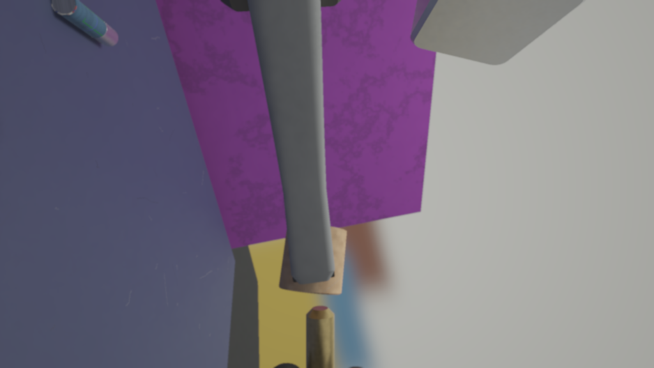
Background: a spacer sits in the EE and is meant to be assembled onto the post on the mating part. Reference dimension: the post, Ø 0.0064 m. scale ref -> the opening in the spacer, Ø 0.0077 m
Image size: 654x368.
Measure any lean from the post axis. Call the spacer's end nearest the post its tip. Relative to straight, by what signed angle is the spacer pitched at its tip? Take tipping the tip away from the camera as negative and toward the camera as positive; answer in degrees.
+10°
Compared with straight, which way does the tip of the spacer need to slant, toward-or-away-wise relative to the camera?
Away from the camera
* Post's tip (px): (320, 308)
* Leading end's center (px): (309, 290)
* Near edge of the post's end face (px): (320, 310)
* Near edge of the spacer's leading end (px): (309, 293)
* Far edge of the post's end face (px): (320, 305)
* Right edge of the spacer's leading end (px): (341, 294)
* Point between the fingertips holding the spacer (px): (313, 272)
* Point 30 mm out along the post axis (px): (320, 175)
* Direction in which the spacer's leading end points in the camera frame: [-0.10, 0.96, -0.26]
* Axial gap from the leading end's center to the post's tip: 4 mm
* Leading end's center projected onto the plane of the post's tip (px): (309, 307)
